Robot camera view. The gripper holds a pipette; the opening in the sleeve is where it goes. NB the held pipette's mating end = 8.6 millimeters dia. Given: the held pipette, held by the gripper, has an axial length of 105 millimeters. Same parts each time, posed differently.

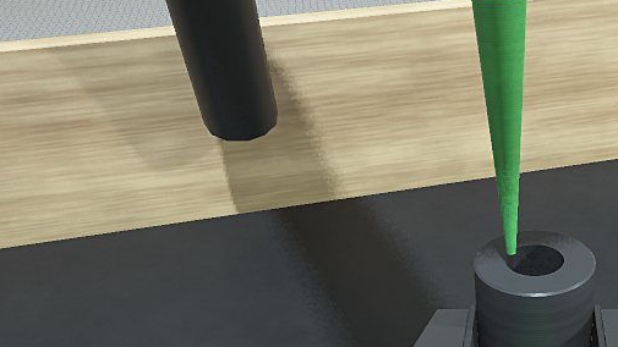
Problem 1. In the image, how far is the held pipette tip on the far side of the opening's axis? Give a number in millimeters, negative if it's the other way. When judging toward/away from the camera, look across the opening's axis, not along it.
-2
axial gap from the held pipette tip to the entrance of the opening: 3 mm

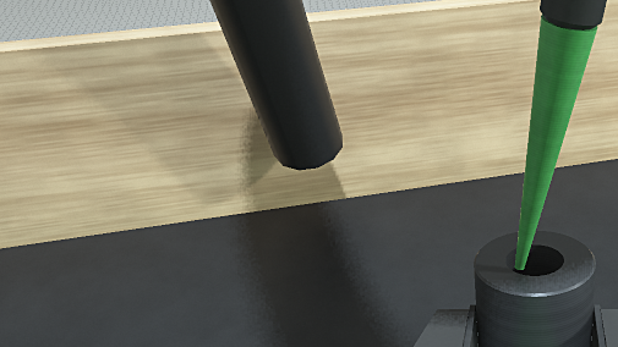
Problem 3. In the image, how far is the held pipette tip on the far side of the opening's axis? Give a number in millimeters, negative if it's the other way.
-4
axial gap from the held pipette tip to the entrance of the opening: 1 mm
